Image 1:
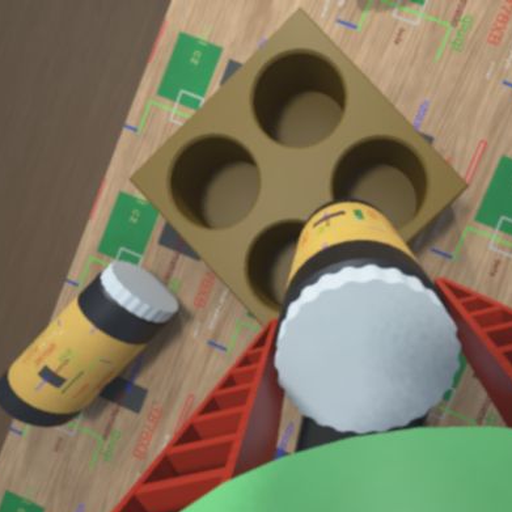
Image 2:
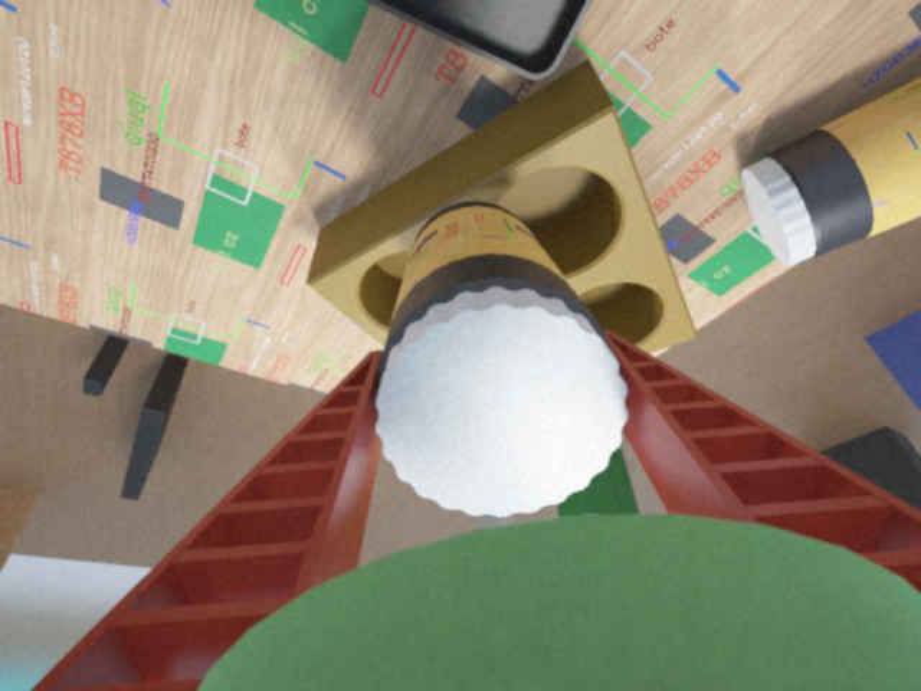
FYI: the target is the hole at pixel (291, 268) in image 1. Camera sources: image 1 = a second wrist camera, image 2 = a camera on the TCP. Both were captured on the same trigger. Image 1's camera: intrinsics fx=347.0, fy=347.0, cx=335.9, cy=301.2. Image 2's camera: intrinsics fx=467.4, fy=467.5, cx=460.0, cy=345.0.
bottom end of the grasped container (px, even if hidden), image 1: (346, 245)
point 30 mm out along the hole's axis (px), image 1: (283, 264)
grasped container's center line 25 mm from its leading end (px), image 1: (348, 257)
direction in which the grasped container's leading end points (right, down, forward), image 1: [-0.02, -0.43, 0.90]
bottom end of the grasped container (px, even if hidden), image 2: (473, 265)
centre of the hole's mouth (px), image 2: (554, 230)
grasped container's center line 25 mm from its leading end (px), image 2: (476, 280)
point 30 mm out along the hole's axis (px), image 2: (564, 268)
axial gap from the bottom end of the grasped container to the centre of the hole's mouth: 2.03 cm
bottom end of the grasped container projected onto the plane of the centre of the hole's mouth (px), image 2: (471, 241)
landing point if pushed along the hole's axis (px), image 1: (347, 249)
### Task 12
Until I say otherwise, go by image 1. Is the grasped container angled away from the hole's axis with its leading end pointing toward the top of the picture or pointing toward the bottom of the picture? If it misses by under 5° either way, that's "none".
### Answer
up
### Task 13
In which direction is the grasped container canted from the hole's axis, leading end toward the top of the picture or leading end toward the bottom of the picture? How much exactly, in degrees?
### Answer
up, 24°
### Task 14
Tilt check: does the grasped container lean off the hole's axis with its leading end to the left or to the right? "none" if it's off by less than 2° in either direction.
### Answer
left
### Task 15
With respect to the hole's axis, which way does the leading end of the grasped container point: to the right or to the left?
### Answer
left
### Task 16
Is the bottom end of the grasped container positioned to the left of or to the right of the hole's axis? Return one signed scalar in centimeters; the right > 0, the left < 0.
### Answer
4.26
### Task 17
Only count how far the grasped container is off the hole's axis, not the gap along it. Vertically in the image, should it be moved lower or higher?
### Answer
Lower
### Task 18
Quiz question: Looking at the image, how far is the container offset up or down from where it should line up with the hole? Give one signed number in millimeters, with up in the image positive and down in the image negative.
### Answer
+13.5 mm
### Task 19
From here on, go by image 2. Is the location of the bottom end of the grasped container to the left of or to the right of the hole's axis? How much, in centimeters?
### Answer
left, 4.45 cm
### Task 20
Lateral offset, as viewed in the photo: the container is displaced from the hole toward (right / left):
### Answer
Left
